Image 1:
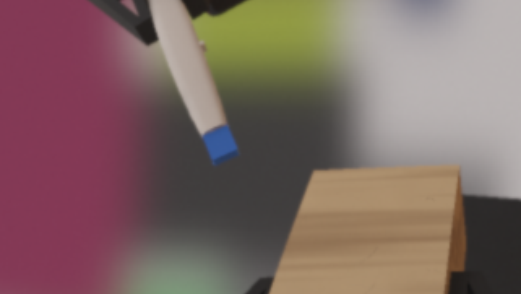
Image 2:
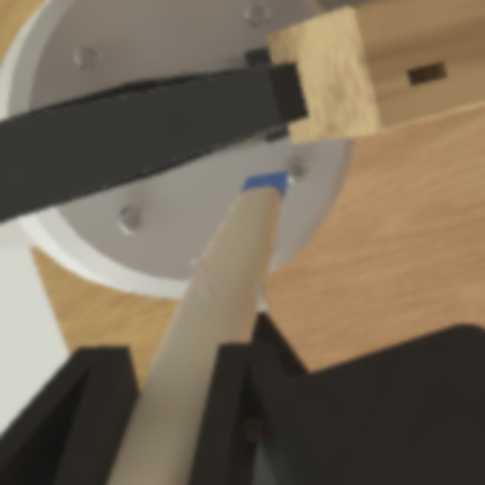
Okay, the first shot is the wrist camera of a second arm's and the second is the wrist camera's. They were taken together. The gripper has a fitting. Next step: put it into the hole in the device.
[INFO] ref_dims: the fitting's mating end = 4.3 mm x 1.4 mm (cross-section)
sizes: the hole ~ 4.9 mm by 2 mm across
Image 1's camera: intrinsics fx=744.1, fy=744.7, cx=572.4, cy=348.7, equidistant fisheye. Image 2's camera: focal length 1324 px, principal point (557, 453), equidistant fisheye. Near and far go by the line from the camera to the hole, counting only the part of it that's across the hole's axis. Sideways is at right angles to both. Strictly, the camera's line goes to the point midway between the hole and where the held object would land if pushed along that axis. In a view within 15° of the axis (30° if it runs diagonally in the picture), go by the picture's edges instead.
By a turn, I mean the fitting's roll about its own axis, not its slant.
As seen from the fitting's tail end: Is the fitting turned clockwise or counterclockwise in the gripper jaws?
Counterclockwise

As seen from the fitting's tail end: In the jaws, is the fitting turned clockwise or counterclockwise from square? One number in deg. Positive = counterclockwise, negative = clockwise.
8.7

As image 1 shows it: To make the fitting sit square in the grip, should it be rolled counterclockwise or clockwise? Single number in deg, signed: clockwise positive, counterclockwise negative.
-8.7
